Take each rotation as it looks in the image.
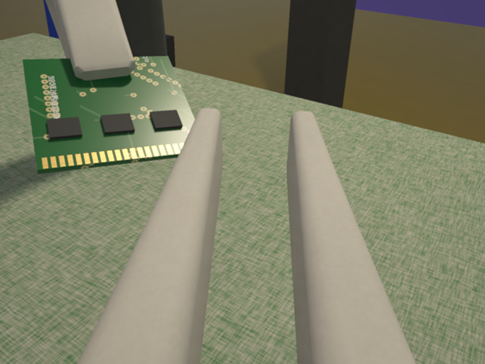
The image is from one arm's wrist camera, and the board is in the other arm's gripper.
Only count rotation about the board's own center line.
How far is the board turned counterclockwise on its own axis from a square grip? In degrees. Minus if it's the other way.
-5

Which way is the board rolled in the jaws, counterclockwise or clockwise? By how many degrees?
Clockwise, 5°
